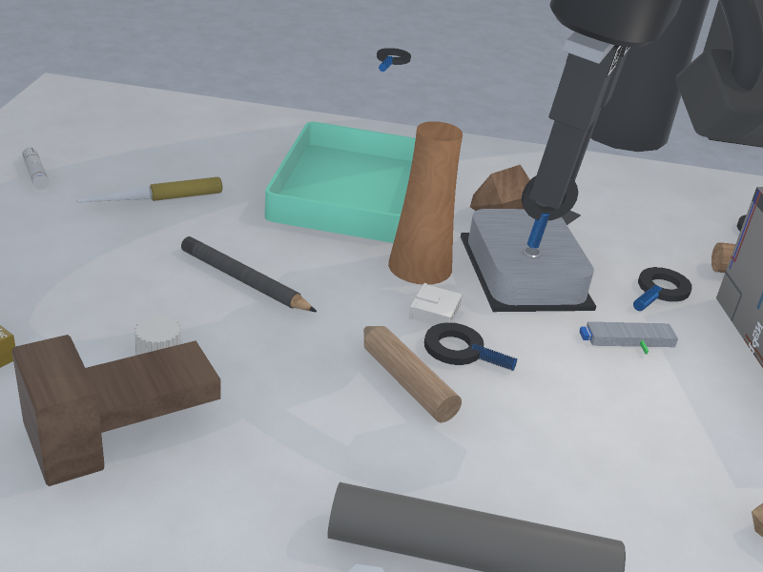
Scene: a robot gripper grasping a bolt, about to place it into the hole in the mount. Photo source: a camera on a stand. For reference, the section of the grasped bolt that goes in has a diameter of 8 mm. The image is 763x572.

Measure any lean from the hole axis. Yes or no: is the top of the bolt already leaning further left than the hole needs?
no
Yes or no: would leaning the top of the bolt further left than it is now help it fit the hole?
yes
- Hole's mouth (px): [532, 251]
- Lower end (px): [532, 245]
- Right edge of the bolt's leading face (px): [538, 246]
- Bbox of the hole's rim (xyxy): [525, 247, 539, 254]
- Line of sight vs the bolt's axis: 58°
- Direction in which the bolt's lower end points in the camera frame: [-0.18, 0.77, 0.61]
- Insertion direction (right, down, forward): [-0.10, 0.83, 0.55]
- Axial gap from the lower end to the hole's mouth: 4.2 mm
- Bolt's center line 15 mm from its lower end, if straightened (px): [537, 224]
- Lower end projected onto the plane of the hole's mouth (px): [531, 250]
